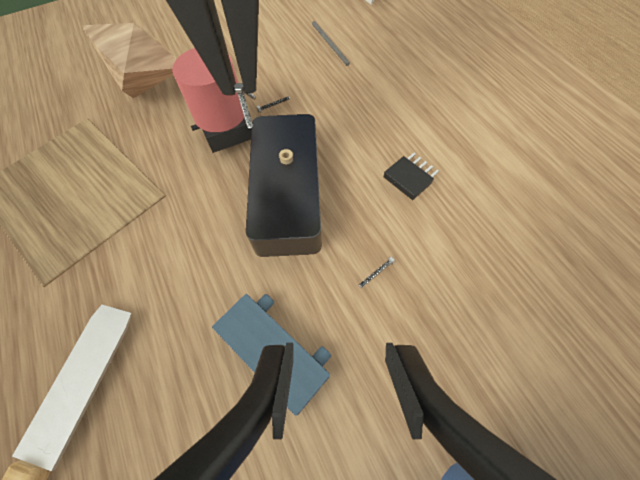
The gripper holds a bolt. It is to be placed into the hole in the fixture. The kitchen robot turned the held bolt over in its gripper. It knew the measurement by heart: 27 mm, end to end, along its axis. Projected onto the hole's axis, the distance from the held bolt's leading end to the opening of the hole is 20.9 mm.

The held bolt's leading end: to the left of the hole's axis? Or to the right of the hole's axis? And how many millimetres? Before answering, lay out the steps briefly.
Lower end at (250, 126), hole at (285, 154)
Gap along the axis ≈ 20.9 mm
Pushed straight in, it lands at (257, 151)
Its miss has a component of 27.1 px to the left
Scale that way ≈ 1.64 px/mm
Offset = 27.1 / 1.64 = 16.5 mm
=> left, 16.5 mm
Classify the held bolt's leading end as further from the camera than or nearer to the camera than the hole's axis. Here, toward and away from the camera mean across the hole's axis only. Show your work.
Lower end at (250, 126), hole at (285, 154)
Gap along the axis ≈ 20.9 mm
Pushed straight in, it lands at (257, 151)
Its miss has a component of 8.7 px further from the camera
Scale that way ≈ 1.27 px/mm
Offset = 8.7 / 1.27 = 6.9 mm
=> further
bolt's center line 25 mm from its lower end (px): (239, 88)
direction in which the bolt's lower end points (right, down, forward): [0.02, 0.44, 0.90]
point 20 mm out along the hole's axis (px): (281, 130)
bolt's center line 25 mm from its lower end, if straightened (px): (239, 88)
